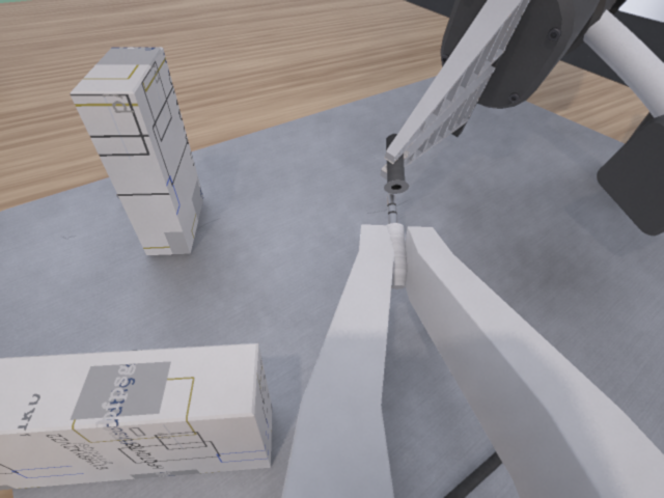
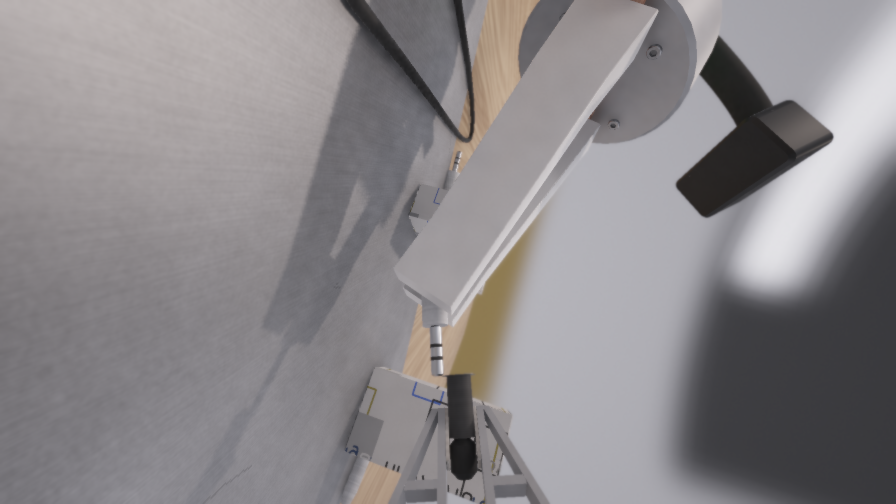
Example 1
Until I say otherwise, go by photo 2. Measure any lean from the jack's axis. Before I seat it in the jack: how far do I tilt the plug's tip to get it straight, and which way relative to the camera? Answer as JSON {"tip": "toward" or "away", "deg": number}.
{"tip": "toward", "deg": 2}
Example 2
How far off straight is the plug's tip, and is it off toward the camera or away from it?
2°, away from the camera
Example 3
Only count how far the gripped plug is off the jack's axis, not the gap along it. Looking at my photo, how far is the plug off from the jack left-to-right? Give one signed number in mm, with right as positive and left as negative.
-5.8 mm
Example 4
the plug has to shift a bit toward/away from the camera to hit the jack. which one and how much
toward, 1.2 mm
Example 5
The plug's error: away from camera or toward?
Away from the camera.
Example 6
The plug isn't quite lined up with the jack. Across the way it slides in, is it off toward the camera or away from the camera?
away
